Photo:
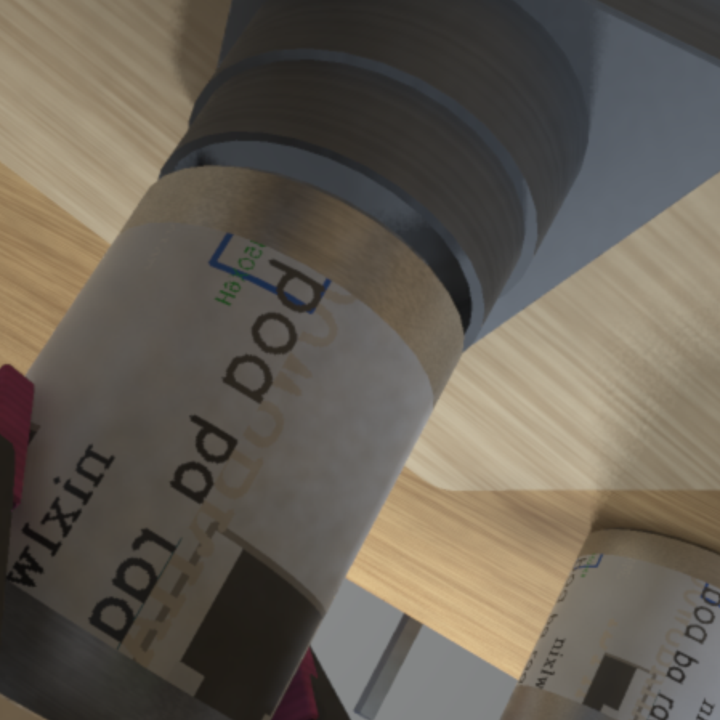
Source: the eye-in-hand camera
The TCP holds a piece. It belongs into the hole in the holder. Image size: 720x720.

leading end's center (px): (291,285)
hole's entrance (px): (303,267)
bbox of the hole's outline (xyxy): [164, 140, 470, 365]
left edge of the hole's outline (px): (164,189)
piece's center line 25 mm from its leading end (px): (224,397)
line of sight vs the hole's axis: 60°
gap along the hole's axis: 9 mm
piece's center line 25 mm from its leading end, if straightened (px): (222,395)
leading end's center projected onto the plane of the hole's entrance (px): (315,245)
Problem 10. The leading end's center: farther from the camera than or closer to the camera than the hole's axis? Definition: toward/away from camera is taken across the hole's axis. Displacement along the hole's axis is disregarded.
closer
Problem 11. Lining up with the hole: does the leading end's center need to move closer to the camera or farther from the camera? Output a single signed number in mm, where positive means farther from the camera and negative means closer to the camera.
+9
